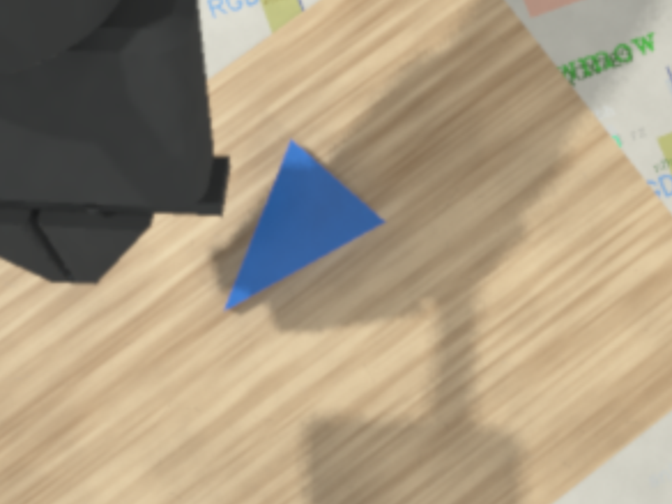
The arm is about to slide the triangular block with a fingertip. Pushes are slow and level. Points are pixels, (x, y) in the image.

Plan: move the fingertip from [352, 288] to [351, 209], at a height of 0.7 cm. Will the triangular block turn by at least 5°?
Yes.
